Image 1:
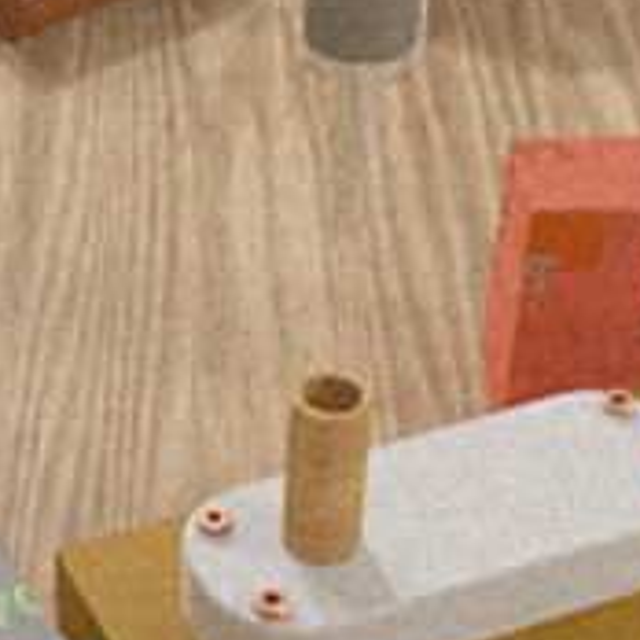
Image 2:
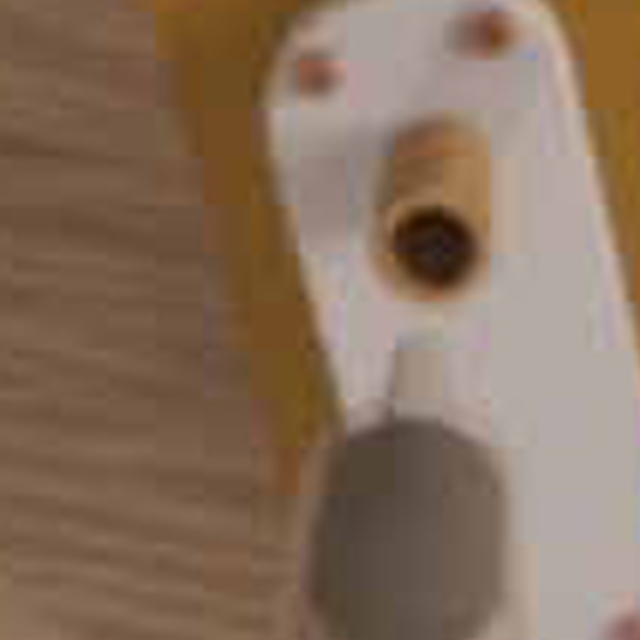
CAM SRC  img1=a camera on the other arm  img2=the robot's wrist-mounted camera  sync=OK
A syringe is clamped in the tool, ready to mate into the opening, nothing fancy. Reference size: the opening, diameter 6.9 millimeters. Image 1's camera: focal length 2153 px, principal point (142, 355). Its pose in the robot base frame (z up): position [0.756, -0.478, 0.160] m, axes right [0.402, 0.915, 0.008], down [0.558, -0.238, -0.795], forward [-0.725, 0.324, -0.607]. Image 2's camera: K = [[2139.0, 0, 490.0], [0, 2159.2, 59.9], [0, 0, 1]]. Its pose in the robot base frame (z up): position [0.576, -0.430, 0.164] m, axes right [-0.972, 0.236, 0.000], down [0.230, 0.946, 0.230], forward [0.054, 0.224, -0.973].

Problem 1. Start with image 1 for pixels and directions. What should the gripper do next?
It's lined up and straight, so guide it straight in.

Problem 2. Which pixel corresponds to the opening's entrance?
(332, 394)

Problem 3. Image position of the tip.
(345, 229)

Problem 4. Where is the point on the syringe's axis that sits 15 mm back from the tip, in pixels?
(354, 106)

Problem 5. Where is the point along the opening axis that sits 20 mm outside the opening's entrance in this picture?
(343, 247)

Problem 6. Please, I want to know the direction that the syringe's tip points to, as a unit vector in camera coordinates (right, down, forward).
[-0.01, 0.79, 0.61]

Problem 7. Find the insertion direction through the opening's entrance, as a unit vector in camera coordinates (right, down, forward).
[-0.01, 0.79, 0.61]

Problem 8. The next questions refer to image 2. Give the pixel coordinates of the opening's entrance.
(431, 249)

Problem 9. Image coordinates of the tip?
(422, 358)

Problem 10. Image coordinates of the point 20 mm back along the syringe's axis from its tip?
(411, 489)

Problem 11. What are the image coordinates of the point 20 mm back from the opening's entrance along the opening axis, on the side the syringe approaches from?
(423, 345)

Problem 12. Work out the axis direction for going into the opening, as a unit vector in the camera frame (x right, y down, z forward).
[0.00, -0.23, 0.97]

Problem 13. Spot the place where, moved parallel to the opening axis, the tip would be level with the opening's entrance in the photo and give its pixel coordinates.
(431, 249)

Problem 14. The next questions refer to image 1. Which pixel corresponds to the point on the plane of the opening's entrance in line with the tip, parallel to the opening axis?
(332, 394)
